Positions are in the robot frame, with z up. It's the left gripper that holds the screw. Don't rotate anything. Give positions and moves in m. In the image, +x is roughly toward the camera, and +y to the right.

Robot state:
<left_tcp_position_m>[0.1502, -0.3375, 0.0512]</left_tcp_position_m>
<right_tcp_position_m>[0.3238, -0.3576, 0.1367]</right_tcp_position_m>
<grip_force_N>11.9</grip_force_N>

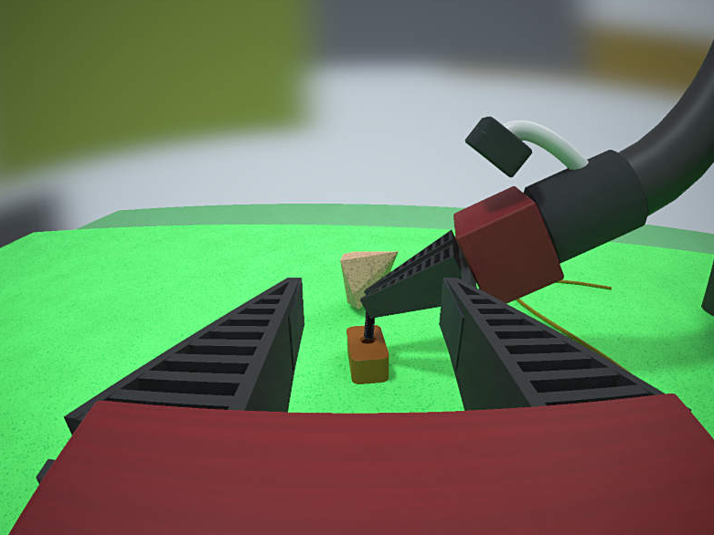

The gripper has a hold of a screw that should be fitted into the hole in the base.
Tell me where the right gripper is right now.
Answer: [0.3238, -0.3576, 0.1367]
